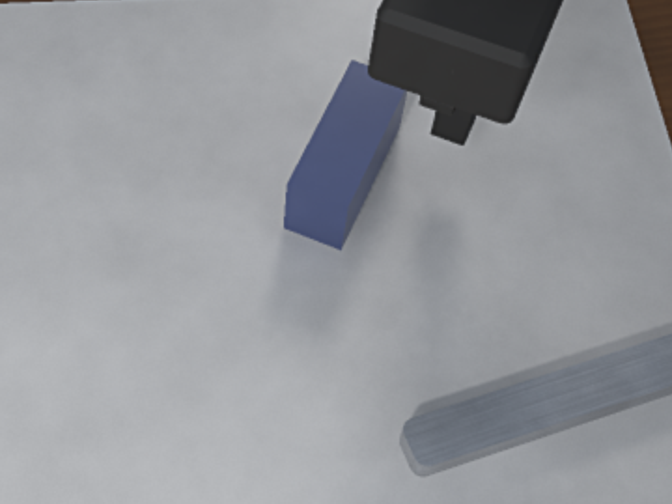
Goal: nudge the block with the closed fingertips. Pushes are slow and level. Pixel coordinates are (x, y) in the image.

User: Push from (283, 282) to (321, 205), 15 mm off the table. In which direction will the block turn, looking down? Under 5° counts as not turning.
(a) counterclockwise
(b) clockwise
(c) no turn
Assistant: c
